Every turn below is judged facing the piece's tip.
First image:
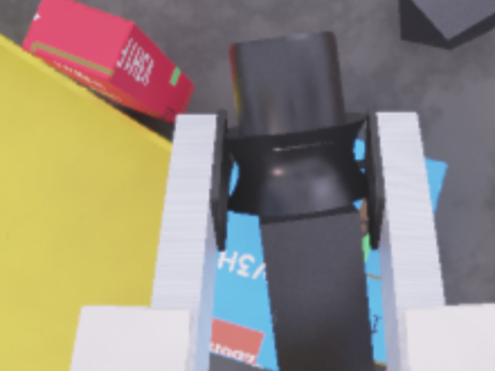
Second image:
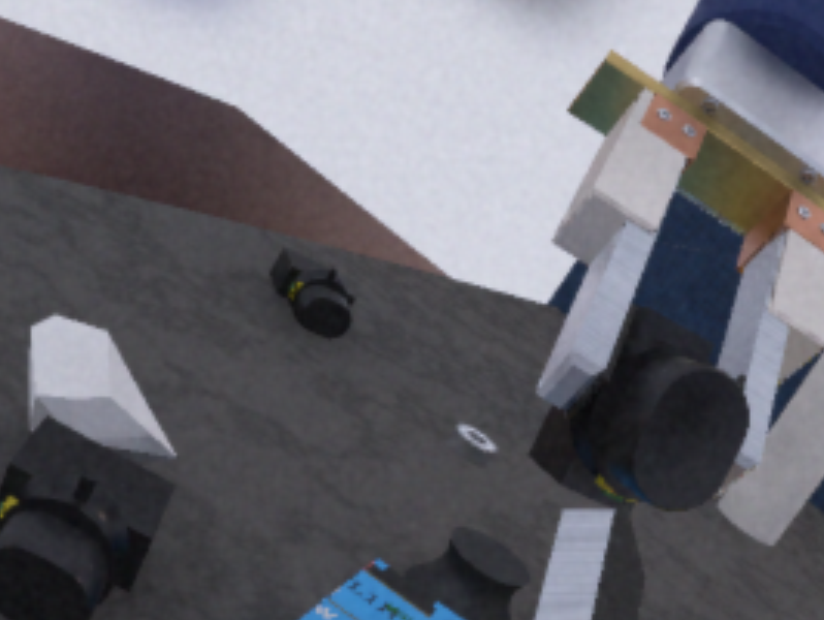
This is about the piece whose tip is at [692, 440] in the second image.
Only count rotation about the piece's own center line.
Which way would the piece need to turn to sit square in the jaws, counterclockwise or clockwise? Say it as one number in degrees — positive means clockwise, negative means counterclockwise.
4
